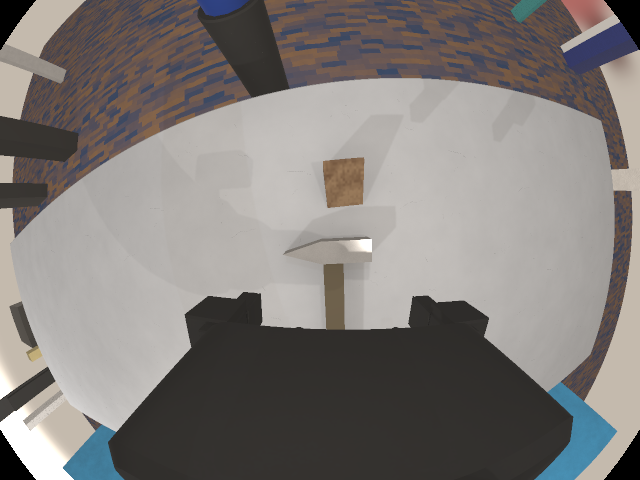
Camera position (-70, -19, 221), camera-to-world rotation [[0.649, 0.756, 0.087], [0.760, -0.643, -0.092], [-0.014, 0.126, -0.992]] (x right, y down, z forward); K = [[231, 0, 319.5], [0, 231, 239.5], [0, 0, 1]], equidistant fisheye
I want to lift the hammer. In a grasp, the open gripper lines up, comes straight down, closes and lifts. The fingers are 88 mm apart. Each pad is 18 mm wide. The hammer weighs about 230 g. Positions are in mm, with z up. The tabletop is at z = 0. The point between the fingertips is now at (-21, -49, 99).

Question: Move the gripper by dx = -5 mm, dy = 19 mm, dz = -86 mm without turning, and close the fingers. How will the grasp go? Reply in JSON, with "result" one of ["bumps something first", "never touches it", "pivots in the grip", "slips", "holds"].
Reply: {"result": "bumps something first"}

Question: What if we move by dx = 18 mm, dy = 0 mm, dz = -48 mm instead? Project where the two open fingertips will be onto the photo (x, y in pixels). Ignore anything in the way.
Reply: (292, 300) and (401, 301)

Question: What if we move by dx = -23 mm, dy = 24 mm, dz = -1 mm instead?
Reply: (264, 250) and (420, 254)

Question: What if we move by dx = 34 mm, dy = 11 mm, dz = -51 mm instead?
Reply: (316, 304) and (420, 304)

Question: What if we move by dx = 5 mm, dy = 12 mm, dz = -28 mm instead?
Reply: (289, 286) and (413, 288)

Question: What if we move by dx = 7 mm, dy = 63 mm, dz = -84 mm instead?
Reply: (341, 233) and (431, 236)

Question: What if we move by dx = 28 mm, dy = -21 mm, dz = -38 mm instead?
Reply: (280, 328) and (391, 330)

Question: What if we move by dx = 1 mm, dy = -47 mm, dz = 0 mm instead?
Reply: (216, 345) and (350, 355)

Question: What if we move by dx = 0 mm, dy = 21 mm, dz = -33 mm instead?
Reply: (294, 271) and (415, 273)
